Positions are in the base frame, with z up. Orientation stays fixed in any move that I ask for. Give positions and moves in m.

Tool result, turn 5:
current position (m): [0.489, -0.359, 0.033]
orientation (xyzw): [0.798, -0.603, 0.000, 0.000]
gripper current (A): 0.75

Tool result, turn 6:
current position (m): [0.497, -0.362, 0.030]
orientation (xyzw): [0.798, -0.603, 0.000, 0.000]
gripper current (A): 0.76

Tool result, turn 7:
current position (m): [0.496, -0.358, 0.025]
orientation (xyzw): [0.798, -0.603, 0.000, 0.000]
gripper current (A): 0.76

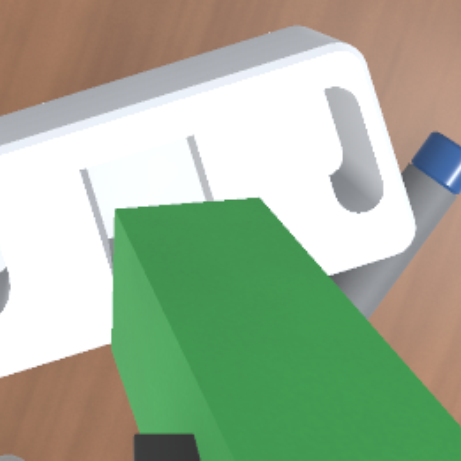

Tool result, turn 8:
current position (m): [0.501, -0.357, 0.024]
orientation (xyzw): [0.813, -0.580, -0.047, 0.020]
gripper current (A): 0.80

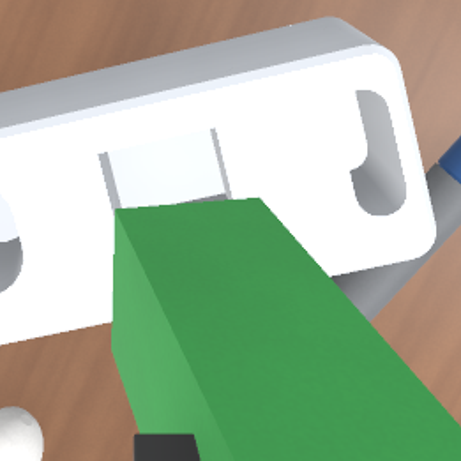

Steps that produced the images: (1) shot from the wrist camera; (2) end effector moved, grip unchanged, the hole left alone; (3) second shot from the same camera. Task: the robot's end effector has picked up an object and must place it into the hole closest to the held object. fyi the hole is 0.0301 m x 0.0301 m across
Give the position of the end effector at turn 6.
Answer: [0.497, -0.362, 0.030]

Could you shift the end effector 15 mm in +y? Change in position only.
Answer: [0.000, 0.015, 0.000]
